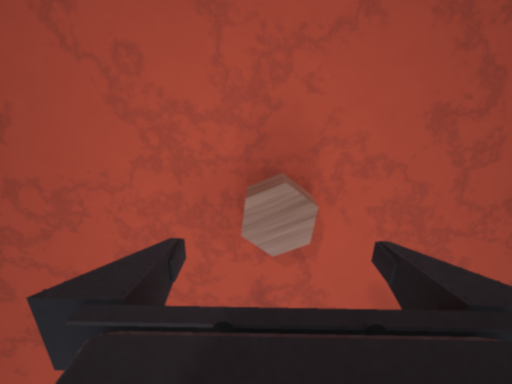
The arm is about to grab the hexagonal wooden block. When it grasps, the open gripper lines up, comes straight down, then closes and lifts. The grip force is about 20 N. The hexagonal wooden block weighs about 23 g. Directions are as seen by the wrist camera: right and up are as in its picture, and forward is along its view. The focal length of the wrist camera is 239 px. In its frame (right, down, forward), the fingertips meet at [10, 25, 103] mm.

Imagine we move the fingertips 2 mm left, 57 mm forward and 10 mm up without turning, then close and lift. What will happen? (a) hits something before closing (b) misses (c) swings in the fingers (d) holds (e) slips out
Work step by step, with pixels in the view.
Open fingertips: [207, 212] and [328, 214]
Their height above the table: 10 mm
Way in: clear.
The fingers overlap it by 12 mm from their tips.
Width at the pads: 45 mm
Once gripped, the pads press on it about 5° from head-on.
Weight: about 23 g
Center of mass: [277, 214], 0 mm horizontally from the middle of where it's gripped
The pads can hold that.
Answer: d

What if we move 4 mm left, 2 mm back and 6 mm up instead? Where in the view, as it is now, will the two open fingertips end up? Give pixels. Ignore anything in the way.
[175, 235] and [365, 238]

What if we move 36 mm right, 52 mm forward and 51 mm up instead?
[265, 150] and [389, 152]

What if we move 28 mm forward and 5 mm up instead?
[200, 227] and [348, 230]

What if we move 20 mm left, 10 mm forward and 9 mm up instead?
[149, 223] and [320, 226]
